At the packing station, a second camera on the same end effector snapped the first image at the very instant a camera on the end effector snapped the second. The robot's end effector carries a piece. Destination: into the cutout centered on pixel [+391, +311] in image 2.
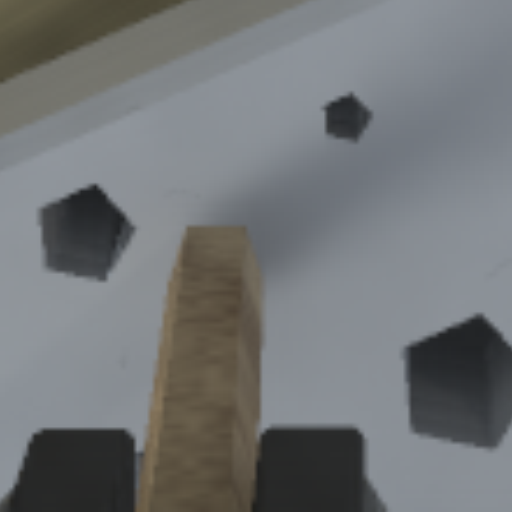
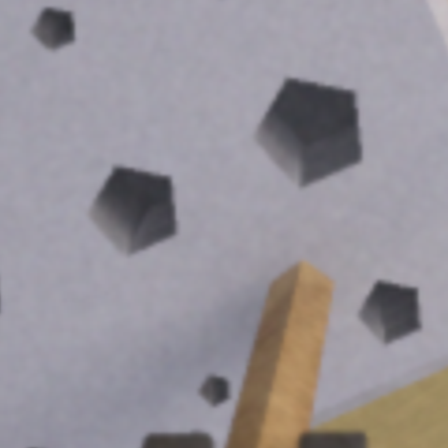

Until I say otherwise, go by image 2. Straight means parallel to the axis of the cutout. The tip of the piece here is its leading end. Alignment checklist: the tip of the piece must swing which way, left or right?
left

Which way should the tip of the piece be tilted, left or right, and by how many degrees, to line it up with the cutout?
Left, 2 degrees

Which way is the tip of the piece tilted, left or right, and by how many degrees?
Right, 2 degrees

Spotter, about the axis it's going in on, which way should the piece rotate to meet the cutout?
Counterclockwise

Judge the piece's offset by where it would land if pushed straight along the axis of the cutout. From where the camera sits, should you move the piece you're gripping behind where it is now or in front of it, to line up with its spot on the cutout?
Behind

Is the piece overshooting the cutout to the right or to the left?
left
